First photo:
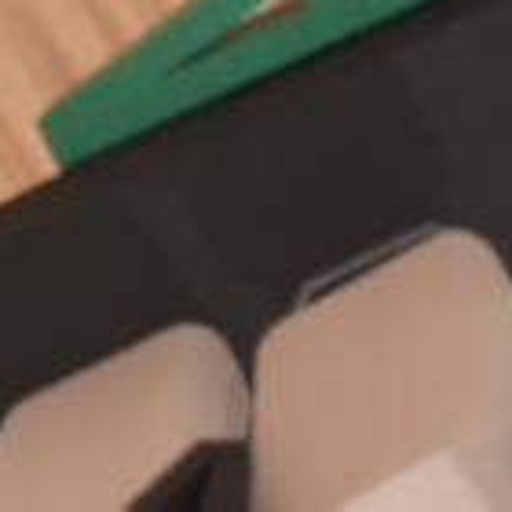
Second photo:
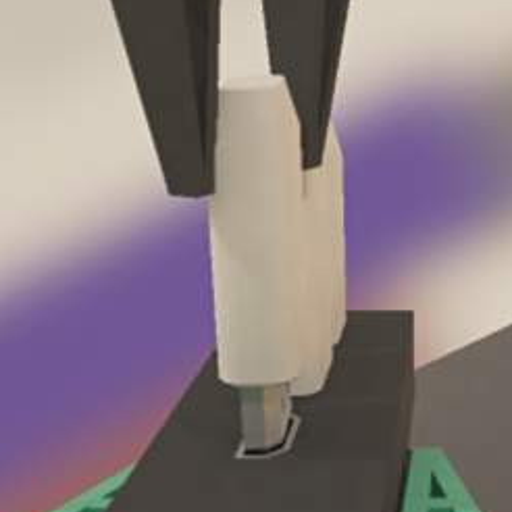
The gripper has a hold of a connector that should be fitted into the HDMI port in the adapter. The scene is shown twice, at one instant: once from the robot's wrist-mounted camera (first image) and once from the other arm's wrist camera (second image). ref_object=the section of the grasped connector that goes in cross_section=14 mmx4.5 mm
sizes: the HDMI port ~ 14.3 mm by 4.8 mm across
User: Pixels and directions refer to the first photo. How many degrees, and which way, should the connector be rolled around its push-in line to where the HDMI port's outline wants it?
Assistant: 2° clockwise.

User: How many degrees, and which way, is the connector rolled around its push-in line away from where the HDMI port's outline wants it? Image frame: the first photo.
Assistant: 2° counterclockwise.

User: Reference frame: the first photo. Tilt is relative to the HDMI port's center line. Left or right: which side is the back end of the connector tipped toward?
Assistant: Right

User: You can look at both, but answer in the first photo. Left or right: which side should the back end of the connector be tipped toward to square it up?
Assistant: Left
